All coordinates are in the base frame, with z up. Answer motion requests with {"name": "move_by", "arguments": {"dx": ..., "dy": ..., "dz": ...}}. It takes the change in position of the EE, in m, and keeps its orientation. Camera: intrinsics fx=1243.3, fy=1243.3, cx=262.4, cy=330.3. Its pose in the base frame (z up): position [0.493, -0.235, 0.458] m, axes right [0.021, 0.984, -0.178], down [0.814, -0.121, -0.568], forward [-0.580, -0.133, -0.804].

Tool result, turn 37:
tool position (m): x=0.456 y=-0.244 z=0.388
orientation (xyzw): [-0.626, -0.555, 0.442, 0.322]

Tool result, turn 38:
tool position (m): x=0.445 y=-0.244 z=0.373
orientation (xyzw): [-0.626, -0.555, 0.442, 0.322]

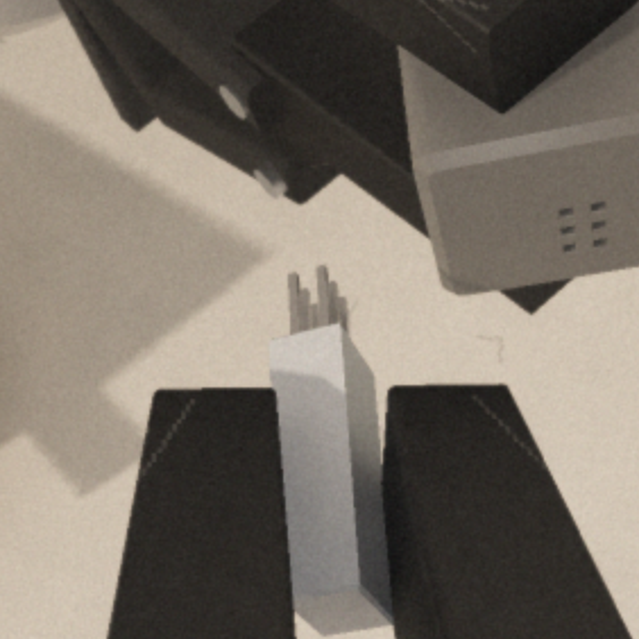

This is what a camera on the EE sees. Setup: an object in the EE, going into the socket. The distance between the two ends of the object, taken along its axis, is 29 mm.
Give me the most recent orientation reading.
[-0.626, -0.555, 0.442, 0.322]
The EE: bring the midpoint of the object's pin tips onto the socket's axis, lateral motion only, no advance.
{"name": "move_by", "arguments": {"dx": 0.000, "dy": 0.023, "dz": 0.001}}
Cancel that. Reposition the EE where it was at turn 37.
{"name": "move_by", "arguments": {"dx": 0.011, "dy": 0.000, "dz": 0.015}}
